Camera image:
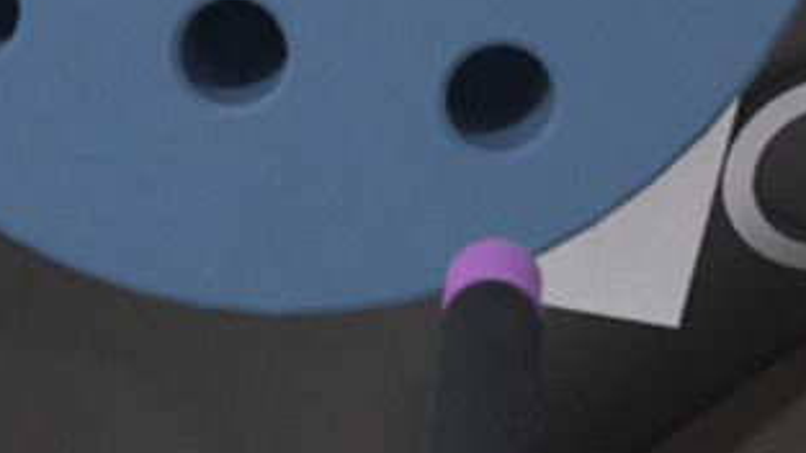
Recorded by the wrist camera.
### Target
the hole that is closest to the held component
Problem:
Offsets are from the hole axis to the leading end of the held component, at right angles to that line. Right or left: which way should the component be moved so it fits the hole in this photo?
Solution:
right

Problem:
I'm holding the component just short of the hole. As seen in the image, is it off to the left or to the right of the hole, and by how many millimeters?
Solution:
To the left, 6 mm

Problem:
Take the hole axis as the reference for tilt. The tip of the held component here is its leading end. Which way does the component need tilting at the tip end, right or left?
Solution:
Left

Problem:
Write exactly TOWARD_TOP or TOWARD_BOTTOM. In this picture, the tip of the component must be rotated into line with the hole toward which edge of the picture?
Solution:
TOWARD_BOTTOM

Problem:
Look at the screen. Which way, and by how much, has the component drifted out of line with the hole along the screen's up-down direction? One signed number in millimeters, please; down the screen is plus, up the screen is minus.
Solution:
+6 mm

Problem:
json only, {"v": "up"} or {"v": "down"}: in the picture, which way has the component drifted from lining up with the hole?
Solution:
{"v": "down"}
